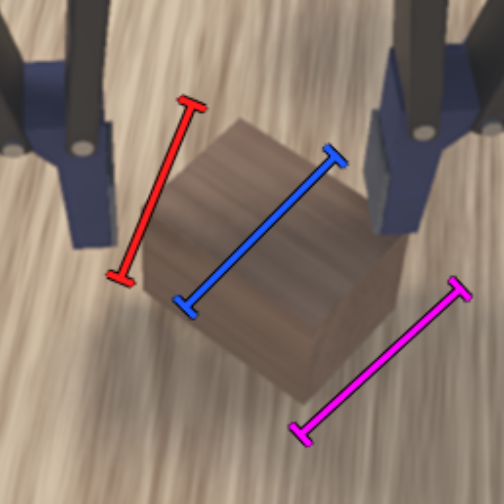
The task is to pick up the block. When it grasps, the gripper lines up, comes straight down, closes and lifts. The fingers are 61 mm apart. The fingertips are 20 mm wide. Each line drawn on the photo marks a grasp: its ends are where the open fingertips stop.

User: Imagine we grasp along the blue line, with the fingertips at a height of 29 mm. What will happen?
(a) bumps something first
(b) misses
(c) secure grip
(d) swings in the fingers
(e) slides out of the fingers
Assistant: c
